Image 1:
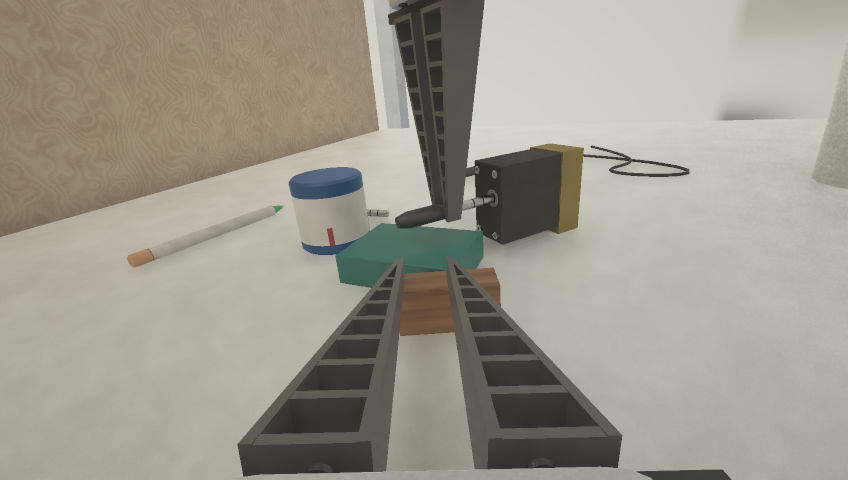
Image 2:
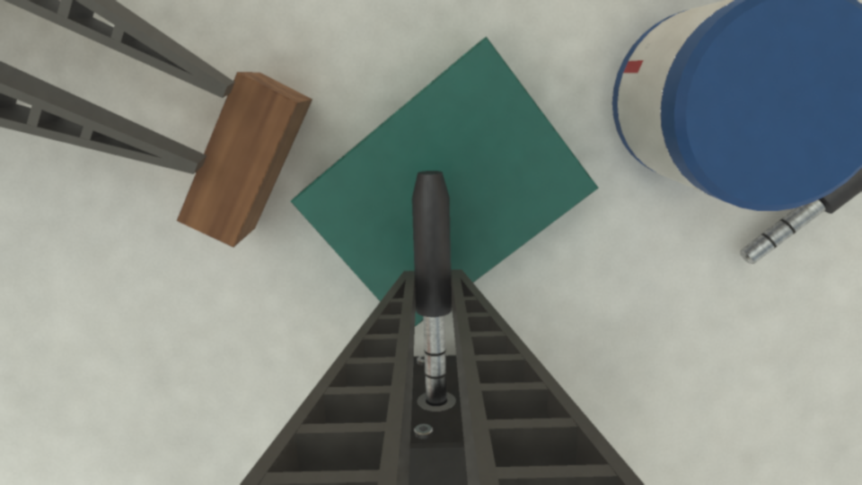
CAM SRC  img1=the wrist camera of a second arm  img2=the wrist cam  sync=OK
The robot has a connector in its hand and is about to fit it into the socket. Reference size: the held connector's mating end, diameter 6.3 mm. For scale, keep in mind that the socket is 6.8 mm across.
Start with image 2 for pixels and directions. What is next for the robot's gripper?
It's lined up and straight, so slide it straight in.
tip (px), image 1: [492, 198]
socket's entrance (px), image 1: [492, 198]
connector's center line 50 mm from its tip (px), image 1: [427, 214]
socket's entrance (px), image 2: [436, 400]
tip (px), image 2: [436, 400]
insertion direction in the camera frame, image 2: [0.03, 0.96, 0.27]
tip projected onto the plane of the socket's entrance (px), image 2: [436, 400]
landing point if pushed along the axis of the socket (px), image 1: [492, 198]
